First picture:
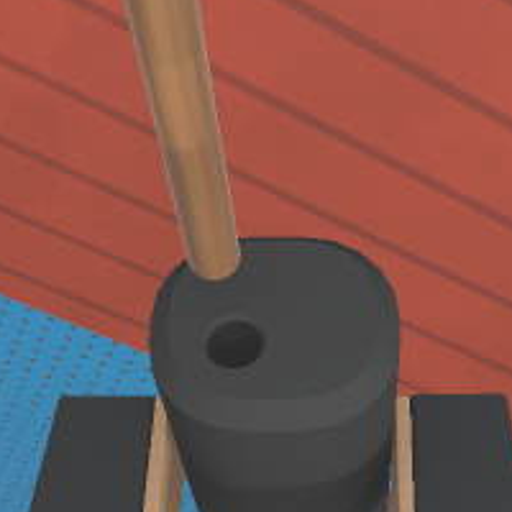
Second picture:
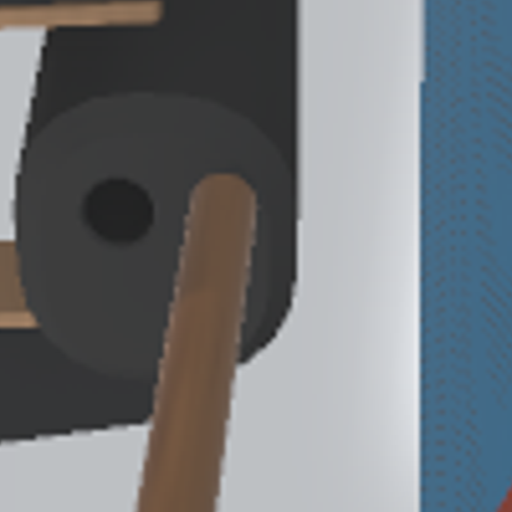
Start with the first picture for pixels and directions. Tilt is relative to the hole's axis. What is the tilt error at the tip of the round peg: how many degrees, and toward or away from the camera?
3° away from the camera
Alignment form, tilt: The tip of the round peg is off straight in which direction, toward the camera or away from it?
The tip is off straight by 3° away from the camera.
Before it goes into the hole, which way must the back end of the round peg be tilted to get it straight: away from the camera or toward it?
The back end must be tilted 3° away from the camera.
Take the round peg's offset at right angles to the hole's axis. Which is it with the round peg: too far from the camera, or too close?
Too far from the camera, 7.2 mm.
